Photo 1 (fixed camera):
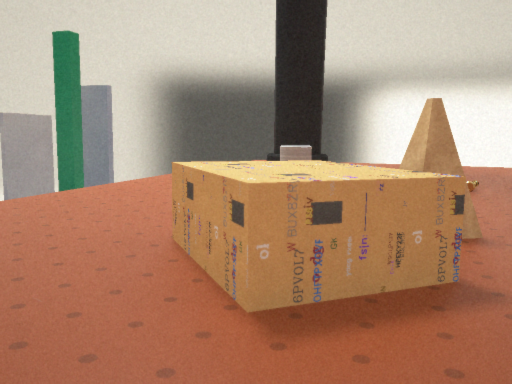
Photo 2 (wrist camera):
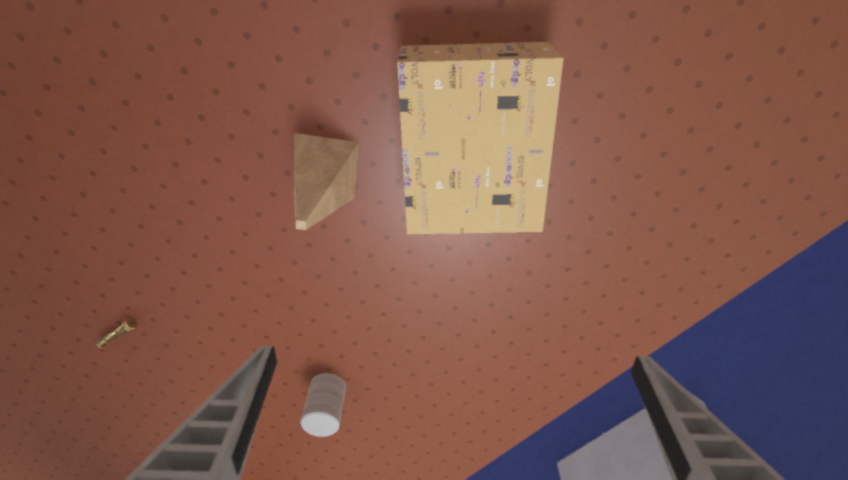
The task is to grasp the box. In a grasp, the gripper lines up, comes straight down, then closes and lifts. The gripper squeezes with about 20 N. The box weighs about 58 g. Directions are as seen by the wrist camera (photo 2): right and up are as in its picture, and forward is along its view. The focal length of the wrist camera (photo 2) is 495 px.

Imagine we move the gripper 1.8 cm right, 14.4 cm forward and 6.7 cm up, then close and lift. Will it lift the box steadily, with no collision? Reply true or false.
true

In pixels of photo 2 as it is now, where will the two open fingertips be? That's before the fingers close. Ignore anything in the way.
[385, 173] and [556, 179]

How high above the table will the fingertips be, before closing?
1.3 cm
